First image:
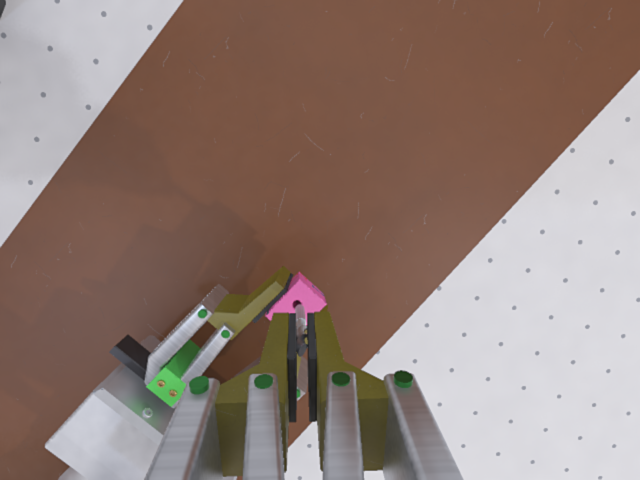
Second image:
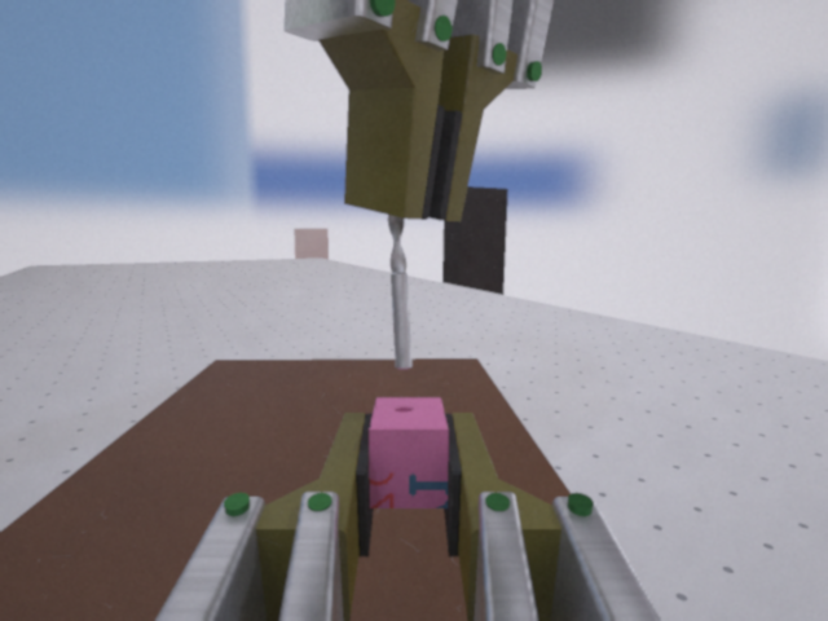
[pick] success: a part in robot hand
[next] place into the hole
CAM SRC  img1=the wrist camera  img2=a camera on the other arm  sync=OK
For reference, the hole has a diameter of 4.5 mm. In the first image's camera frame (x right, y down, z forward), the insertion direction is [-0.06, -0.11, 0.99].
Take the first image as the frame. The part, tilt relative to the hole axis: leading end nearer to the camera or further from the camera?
Further
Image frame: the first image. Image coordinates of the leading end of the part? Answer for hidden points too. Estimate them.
(299, 309)
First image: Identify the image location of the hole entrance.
(297, 304)
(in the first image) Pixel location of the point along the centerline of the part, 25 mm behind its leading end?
(300, 324)
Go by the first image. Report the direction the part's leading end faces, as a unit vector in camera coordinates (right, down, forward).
[-0.06, -0.04, 1.00]
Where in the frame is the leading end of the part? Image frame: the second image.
(403, 368)
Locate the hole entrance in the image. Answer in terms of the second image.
(403, 408)
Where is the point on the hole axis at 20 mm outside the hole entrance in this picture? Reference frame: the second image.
(403, 330)
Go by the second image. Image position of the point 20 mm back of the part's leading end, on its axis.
(399, 290)
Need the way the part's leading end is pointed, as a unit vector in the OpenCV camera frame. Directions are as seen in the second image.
[0.05, 1.00, 0.06]
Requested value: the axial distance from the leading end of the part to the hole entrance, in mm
10
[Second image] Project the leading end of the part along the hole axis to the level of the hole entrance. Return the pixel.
(403, 406)
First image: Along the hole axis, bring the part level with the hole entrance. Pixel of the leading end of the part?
(299, 302)
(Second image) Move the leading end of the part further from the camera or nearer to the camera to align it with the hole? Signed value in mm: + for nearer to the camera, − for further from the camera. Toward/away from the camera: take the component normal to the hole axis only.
2
